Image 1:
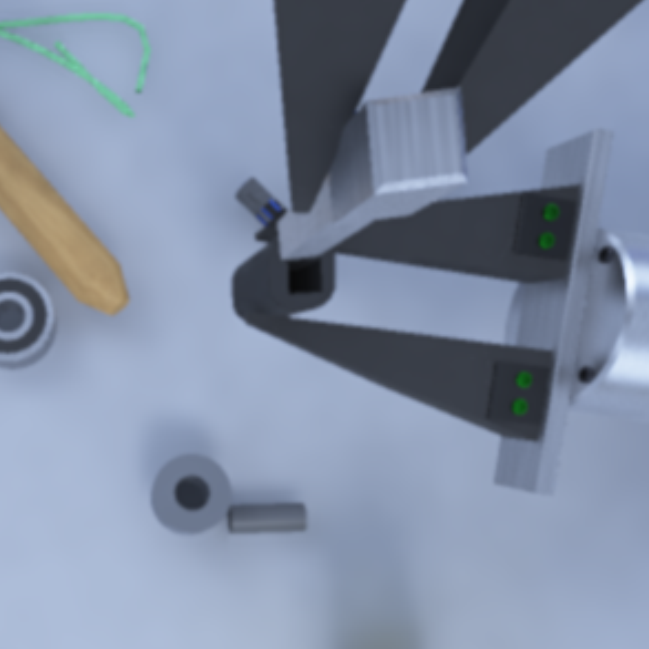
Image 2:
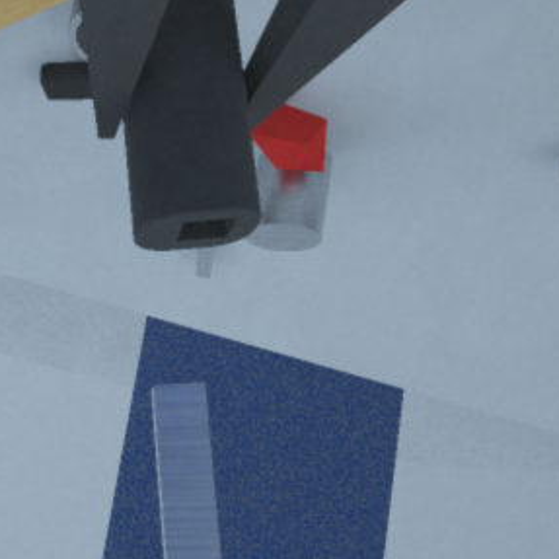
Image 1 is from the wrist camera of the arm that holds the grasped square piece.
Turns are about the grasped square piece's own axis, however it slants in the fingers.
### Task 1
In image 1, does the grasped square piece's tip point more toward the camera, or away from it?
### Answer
away
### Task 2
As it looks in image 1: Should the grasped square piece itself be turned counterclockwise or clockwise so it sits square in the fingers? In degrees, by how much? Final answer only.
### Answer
clockwise, 7°
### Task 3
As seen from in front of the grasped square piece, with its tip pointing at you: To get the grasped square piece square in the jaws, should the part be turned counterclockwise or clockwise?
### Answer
counterclockwise
